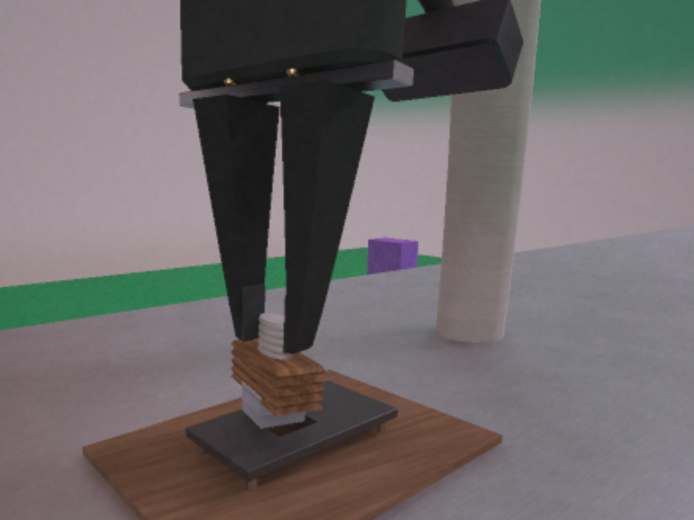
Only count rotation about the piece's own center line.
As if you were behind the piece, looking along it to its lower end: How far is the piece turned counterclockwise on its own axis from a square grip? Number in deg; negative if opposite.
-24

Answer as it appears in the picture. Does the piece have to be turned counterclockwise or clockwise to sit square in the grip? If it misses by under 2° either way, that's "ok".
Counterclockwise

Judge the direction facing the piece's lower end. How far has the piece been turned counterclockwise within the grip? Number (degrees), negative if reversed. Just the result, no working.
24

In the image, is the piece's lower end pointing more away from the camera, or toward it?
Away
